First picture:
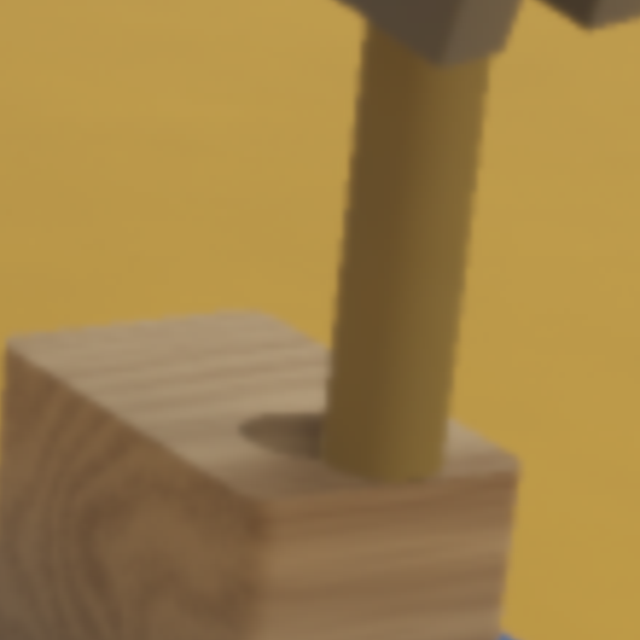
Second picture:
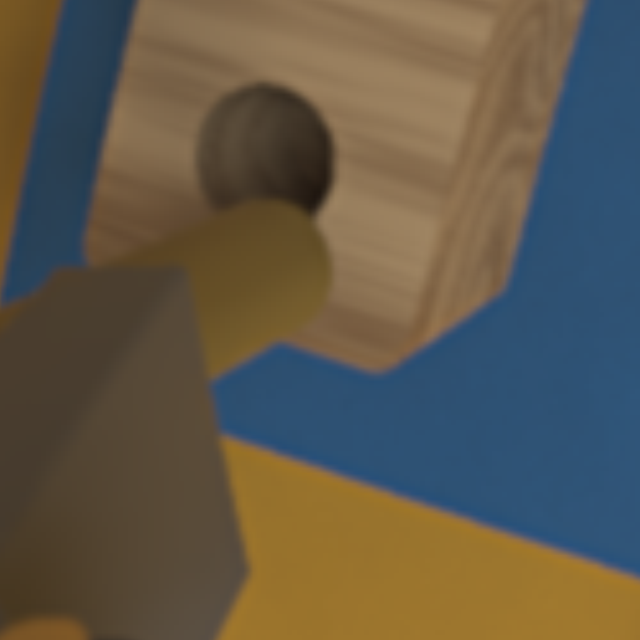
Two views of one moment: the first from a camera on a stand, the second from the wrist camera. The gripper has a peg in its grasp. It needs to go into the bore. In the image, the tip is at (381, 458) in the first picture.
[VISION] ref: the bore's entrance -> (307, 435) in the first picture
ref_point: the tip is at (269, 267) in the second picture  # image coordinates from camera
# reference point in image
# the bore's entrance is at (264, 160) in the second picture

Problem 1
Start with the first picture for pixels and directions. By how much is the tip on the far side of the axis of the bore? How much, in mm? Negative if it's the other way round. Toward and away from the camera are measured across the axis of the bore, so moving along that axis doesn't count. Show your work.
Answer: The first picture: tip at (381, 458), bore at (307, 435)
The second picture: tip at (269, 267), bore at (264, 160)
Let g be the gap along the axis, d the offset away from the first picture's camera, and s the offset to the right in the first picture
s ≈ 6.7 mm
In the first picture it looks -1.4 mm out along the axis: 0.95 g + 0.33 d = -1.4
In the second picture it looks 2.5 mm out along the axis: 0.4 g - 0.87 d - 0.3 s = 2.5
Solving: g = 0.3 mm, d = -5.1 mm
=> -5.1

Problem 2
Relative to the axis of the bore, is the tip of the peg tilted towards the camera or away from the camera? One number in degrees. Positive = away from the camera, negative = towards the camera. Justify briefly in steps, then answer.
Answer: If it were straight, the peg would be seen about 71° from end-on
It's seen about 70° from end-on
Its rear end leans 71 - 70 = 1° towards the camera, so its tip points away from the camera
=> 1
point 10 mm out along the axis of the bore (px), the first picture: (319, 326)
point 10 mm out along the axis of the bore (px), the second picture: (215, 179)
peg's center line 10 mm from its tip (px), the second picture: (218, 292)
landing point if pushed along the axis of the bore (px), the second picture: (270, 266)
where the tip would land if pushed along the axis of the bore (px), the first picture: (381, 461)

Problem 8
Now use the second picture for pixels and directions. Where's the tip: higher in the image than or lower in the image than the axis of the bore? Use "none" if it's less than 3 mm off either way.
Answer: lower

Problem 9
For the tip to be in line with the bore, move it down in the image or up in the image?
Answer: up
